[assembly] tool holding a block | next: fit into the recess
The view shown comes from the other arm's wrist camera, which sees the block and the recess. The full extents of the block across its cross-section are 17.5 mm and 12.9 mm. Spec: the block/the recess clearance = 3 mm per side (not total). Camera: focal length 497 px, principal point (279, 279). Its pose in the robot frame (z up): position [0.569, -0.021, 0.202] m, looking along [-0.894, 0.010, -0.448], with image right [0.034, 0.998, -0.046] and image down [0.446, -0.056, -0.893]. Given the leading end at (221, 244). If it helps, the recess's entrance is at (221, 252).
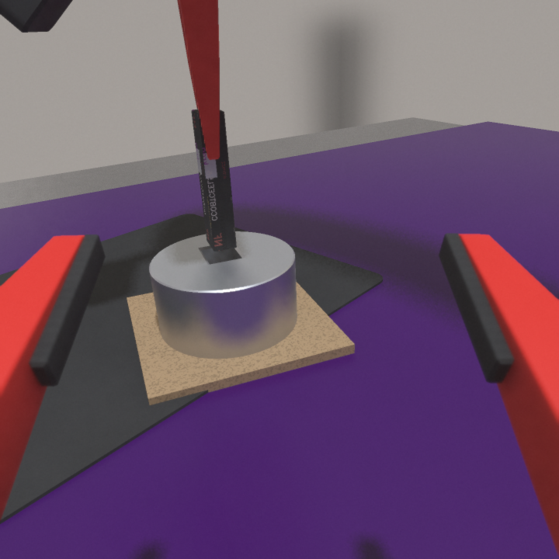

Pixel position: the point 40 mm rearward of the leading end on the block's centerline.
(214, 174)

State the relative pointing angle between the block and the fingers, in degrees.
0°

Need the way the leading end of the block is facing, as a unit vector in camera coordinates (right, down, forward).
[0.05, 0.90, 0.44]

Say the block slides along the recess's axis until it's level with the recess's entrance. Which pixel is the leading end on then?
(222, 254)

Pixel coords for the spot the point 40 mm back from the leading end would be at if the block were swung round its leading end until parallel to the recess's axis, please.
(214, 174)

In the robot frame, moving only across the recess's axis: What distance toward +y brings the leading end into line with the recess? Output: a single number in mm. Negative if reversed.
-0.9

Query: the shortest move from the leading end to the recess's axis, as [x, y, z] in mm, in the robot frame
[-2.6, -0.9, 0.0]

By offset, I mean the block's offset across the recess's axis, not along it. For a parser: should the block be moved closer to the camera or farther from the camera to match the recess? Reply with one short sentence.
It should be moved farther from the camera.

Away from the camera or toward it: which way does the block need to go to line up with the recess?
away

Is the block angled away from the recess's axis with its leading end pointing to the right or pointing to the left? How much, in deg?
0°

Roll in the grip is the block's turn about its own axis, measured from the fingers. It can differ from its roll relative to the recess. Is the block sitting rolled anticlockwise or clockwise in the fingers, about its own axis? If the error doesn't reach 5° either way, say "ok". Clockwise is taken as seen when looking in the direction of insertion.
anticlockwise

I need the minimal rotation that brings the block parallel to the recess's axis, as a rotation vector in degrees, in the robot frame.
[0, 0, 0]
